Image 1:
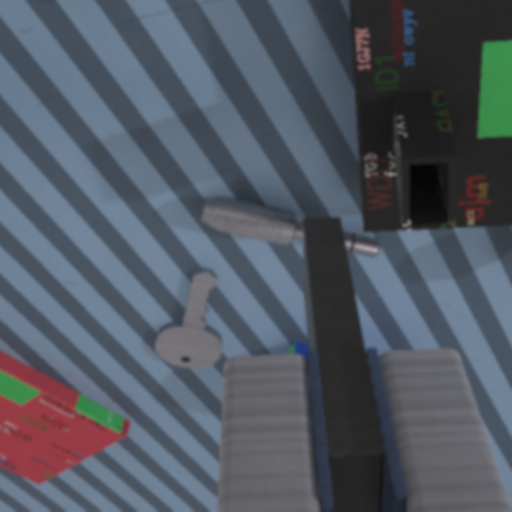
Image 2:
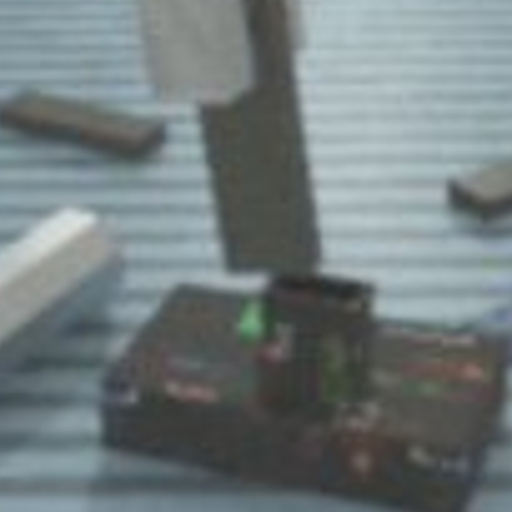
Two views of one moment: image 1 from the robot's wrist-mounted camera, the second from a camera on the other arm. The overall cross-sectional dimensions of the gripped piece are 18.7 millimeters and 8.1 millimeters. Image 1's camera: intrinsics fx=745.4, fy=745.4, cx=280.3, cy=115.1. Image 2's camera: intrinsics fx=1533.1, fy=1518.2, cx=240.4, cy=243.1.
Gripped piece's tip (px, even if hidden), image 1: (321, 252)
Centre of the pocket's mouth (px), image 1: (429, 194)
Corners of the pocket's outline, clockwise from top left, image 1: (409, 164), (449, 162), (447, 223), (410, 225)
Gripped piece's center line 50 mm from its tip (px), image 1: (346, 440)
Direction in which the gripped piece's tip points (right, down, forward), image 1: [-0.03, -0.43, 0.90]
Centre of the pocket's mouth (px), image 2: (317, 286)
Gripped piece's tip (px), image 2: (275, 269)
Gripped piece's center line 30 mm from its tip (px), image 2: (252, 129)
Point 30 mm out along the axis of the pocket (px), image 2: (319, 165)
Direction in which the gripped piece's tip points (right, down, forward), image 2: [0.15, 0.93, 0.33]
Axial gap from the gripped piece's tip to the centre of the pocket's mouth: 17.8 mm
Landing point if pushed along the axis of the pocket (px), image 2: (275, 343)
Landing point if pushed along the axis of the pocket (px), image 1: (321, 196)
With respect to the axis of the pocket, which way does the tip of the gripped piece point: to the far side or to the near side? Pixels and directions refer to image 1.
Far side
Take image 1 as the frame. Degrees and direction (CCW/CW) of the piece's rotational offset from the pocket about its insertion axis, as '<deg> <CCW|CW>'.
5 CW
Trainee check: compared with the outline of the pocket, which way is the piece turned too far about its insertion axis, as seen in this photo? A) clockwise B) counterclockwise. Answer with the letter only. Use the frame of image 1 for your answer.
A
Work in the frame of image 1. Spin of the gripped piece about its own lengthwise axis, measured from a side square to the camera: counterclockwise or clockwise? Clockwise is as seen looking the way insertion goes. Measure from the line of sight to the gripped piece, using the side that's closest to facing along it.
Clockwise
